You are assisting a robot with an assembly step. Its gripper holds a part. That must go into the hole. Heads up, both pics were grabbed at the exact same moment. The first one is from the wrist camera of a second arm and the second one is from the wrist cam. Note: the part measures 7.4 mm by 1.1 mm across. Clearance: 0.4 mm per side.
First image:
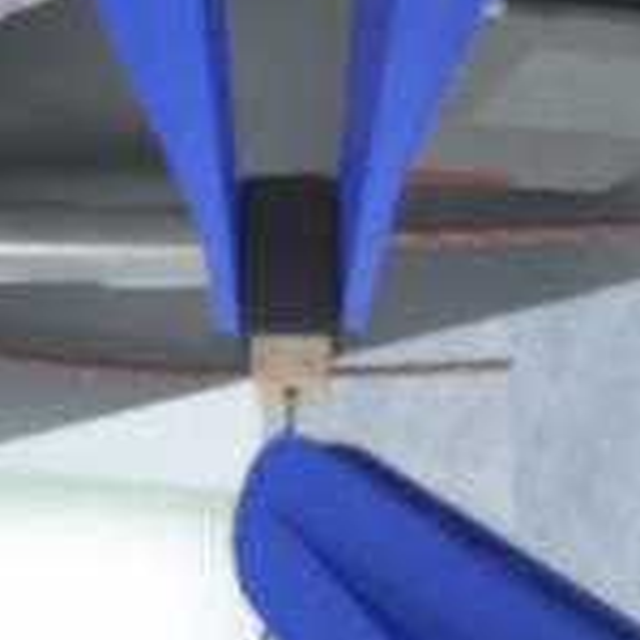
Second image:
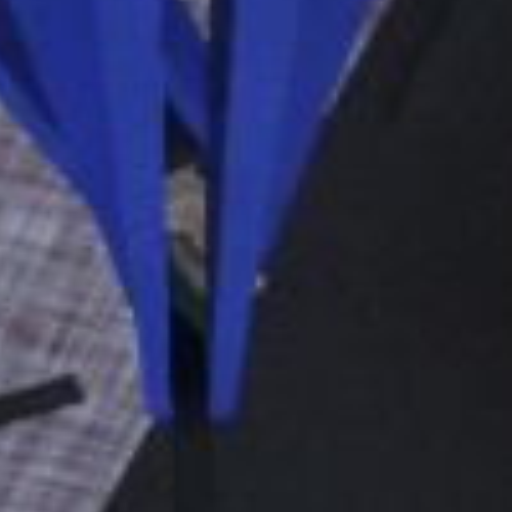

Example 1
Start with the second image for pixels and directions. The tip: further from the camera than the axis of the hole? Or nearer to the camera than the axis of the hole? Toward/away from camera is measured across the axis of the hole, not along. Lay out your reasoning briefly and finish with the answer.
The second image: tip at (184, 252), hole at (196, 260)
The first image: tip at (291, 402), hole at (291, 393)
Let g be the gap along the axis, d the offset away from the second image's camera, and s the offset to the right in the second image
s ≈ -1.1 mm
In the second image it looks -1.0 mm out along the axis: 0.63 g + 0.78 d = -1.0
In the first image it looks 1.0 mm out along the axis: 0.98 g + 0.17 d + 0.08 s = 1.0
Solving: g = 1.5 mm, d = -2.5 mm
Final answer: Nearer

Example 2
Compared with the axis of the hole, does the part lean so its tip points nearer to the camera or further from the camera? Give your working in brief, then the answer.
Tip at (184, 252)
30 mm back along its center line: (195, 491)
If it were straight, that would be at (213, 456)
The difference has a component of 35.2 px further from the camera
At about 7.39 px/mm, that's 35.2 / 7.39 = 4.8 mm
Its rear end leans asin(4.8 / 30) = 9° that way, so its tip points nearer to the camera
Final answer: Nearer

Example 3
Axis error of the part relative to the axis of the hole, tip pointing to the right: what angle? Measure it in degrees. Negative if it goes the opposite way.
4

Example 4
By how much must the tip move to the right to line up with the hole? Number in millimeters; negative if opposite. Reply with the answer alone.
1.1

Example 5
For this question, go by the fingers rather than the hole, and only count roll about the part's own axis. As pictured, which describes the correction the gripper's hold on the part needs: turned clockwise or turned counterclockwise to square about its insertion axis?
It needs to be turned clockwise.

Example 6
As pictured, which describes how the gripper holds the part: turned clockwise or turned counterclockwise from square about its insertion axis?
It's held turned counterclockwise from square.
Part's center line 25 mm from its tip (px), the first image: (266, 621)
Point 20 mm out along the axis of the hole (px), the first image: (294, 566)
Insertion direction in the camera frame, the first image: [-0.02, -0.98, 0.19]
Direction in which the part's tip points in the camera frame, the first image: [0.11, -0.99, 0.08]
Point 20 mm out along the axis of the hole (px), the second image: (215, 389)
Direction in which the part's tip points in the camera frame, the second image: [-0.06, -0.84, 0.54]
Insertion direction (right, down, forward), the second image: [-0.12, -0.73, 0.67]
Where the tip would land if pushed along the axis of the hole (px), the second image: (183, 243)
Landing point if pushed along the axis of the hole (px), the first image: (291, 389)

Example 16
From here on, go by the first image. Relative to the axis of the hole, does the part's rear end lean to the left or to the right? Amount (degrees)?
Left, 8°

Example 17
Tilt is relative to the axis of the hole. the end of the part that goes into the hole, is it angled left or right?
right
